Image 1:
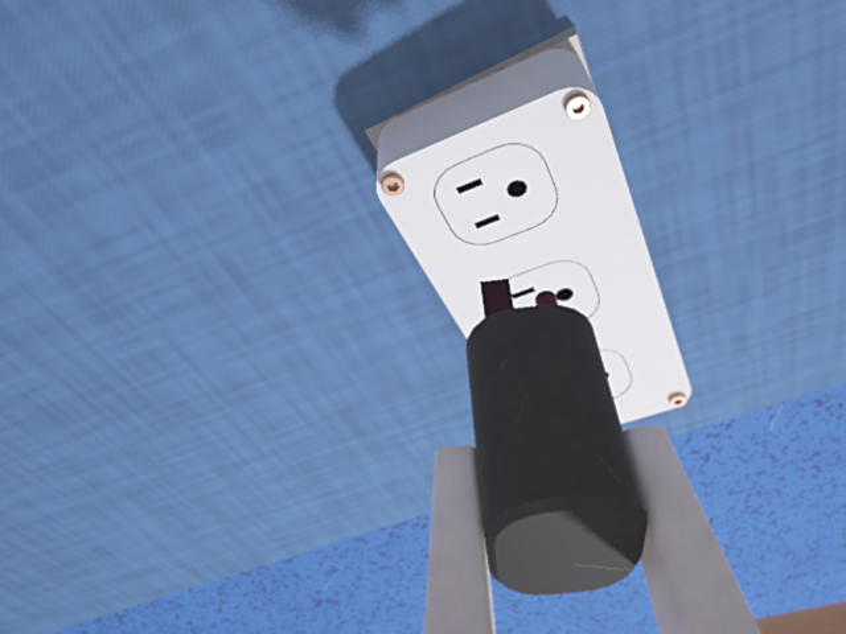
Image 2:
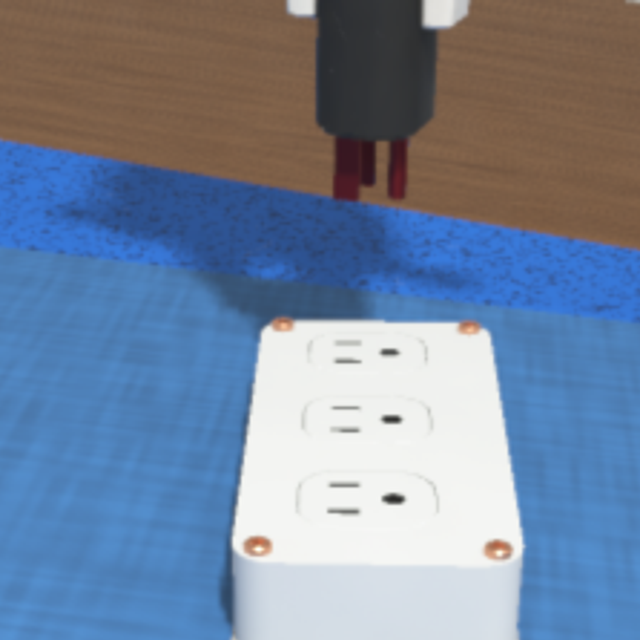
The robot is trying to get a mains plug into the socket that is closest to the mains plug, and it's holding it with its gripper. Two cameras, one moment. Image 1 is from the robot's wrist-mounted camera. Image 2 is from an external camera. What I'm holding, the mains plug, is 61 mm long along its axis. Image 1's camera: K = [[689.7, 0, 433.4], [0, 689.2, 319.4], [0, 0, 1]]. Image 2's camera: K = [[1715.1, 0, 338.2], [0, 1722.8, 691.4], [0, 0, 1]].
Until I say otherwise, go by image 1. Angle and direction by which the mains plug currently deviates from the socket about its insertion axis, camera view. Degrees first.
18° clockwise

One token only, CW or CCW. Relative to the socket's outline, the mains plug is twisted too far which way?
CW

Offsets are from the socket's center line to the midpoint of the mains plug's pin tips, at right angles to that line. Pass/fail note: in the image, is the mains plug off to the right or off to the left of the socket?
Off to the right

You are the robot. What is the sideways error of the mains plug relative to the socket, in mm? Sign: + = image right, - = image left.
+0.9 mm
